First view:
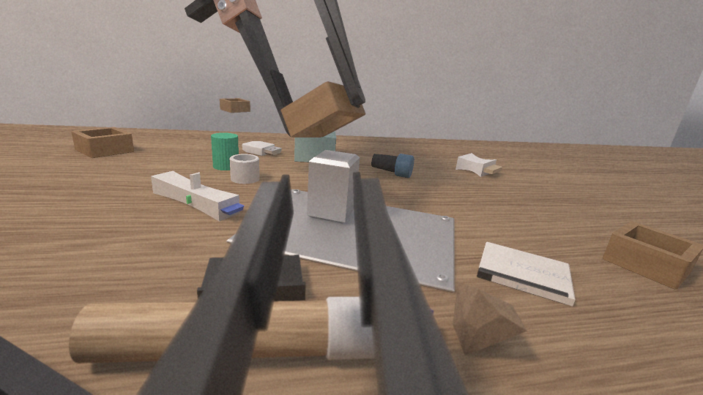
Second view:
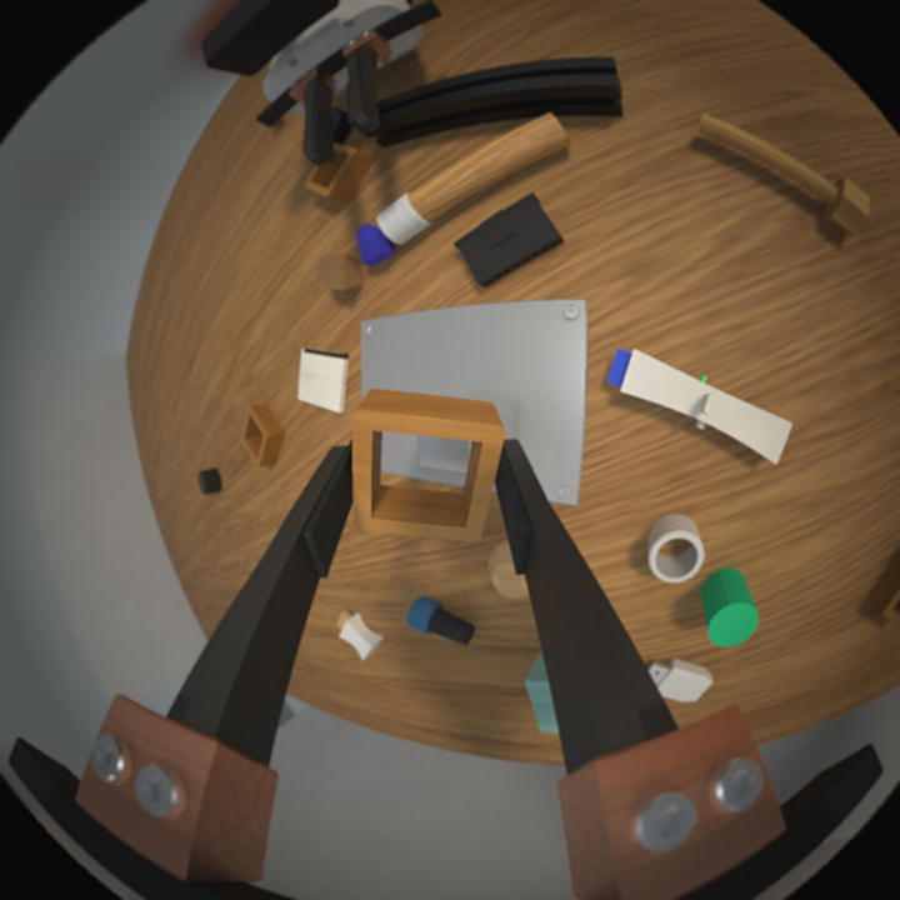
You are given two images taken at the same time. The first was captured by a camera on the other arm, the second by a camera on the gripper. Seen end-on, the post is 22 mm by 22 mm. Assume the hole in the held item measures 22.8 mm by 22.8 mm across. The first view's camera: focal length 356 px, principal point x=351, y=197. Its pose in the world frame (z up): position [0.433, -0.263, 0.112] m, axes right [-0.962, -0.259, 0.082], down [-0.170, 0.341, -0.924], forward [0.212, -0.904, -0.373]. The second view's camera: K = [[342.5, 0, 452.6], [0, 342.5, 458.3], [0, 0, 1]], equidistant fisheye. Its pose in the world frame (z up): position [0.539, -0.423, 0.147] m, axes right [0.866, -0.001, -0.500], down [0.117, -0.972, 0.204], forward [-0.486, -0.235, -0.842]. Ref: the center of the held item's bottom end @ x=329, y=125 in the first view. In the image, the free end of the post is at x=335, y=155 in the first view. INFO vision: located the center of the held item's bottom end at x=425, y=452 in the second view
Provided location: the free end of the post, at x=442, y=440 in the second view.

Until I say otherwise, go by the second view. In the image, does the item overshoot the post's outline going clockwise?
Yes.
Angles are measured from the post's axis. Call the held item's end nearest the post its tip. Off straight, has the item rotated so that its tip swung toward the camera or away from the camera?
Away from the camera
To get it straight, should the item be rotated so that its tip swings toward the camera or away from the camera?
Toward the camera
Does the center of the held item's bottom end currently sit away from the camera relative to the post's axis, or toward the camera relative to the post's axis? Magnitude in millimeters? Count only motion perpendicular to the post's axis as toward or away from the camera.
4.1 mm toward
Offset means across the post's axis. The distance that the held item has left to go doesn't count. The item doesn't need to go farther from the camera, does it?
Yes, it does.
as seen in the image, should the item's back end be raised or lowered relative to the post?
it should be raised.
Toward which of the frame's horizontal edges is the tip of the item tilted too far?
Toward the top edge
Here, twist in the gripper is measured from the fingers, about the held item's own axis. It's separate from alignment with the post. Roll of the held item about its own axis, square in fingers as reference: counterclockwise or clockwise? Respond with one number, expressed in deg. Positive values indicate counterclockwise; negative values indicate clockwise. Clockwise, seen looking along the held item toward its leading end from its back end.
-9.2
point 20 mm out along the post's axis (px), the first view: x=338, y=118
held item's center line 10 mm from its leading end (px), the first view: x=322, y=108
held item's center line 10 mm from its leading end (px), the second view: x=423, y=471
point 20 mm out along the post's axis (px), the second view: x=401, y=452
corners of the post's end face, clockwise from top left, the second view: x=418, y=409, x=469, y=411, x=469, y=473, x=419, y=465
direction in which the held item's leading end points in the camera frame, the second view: [-0.03, -0.47, 0.88]
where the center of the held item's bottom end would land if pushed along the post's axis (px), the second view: x=455, y=442
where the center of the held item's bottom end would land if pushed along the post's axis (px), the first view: x=327, y=154
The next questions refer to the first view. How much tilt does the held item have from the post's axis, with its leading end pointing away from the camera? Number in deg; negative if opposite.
-25.4
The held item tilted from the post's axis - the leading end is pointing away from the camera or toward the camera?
toward
